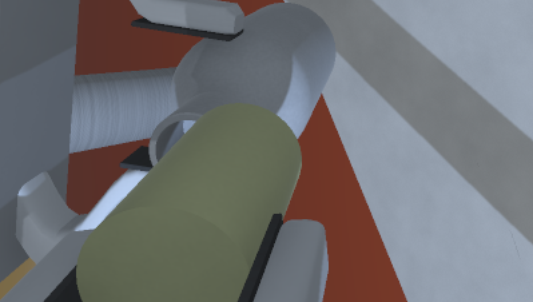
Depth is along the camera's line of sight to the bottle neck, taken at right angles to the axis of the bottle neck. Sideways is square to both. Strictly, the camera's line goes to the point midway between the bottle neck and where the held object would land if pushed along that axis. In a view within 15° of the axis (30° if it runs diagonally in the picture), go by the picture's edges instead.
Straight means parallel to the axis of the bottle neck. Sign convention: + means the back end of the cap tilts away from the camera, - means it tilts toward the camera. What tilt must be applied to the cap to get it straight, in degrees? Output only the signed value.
-3.3
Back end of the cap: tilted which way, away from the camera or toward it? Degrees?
Away from the camera, 3.3°
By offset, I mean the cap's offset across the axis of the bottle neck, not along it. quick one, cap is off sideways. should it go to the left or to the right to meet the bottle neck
to the left
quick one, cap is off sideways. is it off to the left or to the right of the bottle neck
to the right
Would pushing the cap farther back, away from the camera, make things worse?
No
